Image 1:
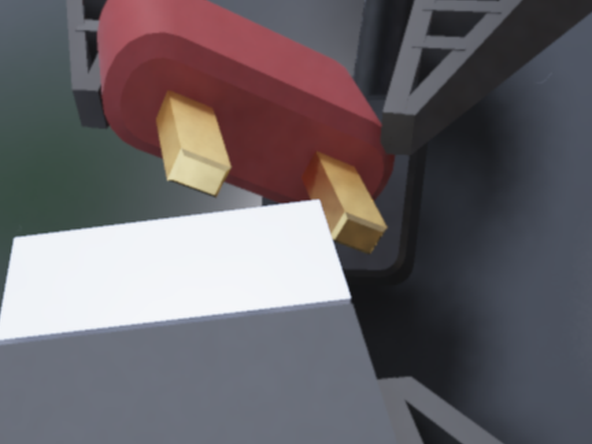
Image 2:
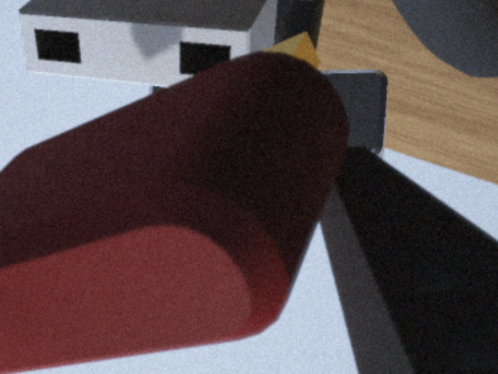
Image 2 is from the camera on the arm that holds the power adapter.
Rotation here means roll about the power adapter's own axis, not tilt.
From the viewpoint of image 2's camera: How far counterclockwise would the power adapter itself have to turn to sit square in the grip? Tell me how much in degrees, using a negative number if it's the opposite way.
-28

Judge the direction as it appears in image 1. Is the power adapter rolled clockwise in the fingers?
Yes
